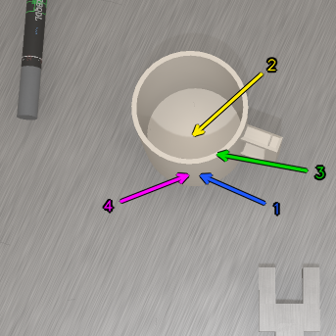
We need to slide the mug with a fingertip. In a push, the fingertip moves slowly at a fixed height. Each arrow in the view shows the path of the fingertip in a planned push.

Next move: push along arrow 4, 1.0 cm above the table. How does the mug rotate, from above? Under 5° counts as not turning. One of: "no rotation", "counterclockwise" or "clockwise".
counterclockwise
